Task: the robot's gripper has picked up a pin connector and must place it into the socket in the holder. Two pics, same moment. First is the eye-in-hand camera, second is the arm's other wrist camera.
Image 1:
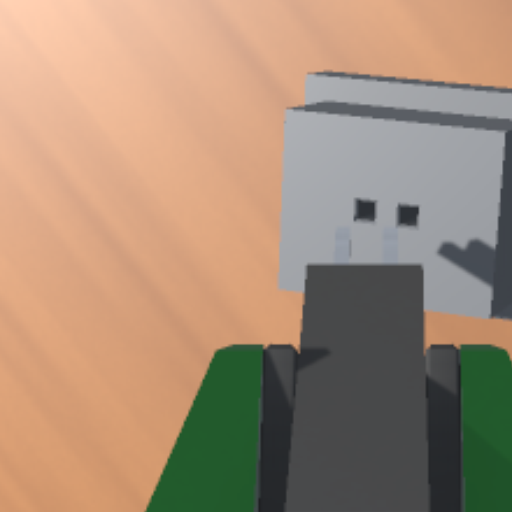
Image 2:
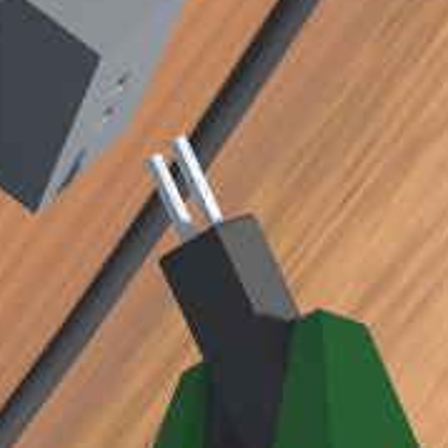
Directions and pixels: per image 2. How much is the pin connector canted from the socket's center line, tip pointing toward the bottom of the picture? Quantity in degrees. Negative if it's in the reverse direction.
-29
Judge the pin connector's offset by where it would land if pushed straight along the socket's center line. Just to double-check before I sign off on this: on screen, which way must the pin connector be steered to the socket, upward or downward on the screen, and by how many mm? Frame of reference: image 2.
Upward, 0.8 mm
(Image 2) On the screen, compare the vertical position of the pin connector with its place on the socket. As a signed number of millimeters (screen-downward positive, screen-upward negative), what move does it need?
-0.8 mm
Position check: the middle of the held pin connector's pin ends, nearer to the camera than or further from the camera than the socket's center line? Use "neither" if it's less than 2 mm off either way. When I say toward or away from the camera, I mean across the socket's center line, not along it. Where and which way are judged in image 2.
neither
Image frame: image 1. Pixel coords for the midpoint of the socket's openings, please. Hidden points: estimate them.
(387, 213)
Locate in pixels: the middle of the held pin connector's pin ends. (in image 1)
(366, 233)
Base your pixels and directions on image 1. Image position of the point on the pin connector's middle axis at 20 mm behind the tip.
(362, 395)
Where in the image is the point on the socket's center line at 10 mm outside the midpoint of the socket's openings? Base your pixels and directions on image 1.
(339, 233)
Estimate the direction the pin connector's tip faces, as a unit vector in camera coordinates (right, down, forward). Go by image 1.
[0.00, -0.61, 0.79]
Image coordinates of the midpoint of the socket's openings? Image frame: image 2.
(114, 99)
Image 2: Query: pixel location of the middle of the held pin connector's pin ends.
(164, 148)
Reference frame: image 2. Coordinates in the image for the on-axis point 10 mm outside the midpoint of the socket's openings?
(214, 174)
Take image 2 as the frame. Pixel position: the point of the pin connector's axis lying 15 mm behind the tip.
(242, 317)
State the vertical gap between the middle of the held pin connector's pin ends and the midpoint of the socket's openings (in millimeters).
5.5
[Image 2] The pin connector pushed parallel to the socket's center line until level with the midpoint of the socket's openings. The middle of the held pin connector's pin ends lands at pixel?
(108, 106)
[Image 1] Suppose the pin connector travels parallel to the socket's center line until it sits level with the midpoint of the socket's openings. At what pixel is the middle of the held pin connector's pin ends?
(392, 222)
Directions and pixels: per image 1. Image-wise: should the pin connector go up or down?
Up
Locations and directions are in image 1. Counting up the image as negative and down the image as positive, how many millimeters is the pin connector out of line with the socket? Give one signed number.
+0.8 mm
